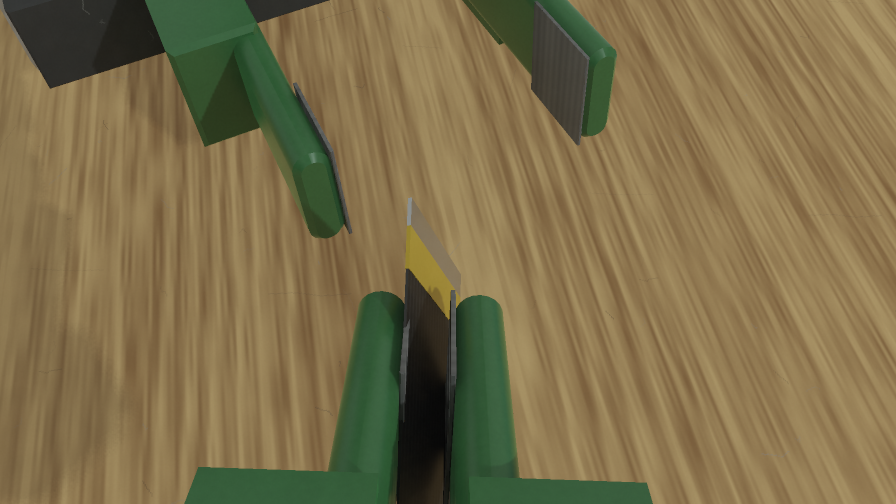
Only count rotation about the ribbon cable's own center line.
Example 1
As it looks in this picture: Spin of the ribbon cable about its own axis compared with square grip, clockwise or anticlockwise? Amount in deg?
17° anticlockwise
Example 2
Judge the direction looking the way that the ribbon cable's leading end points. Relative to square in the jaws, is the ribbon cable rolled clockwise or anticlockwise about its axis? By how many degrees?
17° anticlockwise
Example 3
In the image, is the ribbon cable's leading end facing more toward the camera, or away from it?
away
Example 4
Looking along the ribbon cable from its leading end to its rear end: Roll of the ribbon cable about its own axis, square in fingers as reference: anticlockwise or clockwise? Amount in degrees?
17° clockwise
